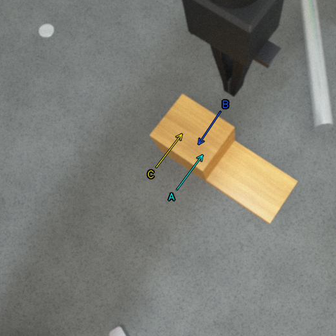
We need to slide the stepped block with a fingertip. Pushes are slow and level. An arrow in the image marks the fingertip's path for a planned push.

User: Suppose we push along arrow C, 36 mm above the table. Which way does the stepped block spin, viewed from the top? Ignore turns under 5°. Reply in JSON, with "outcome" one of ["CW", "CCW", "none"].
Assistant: {"outcome": "CW"}

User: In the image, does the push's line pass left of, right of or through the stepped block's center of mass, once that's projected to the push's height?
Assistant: Left of it

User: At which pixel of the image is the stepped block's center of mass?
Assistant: (208, 149)

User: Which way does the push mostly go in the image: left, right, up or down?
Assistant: up

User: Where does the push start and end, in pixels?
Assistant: From (156, 167) to (181, 134)
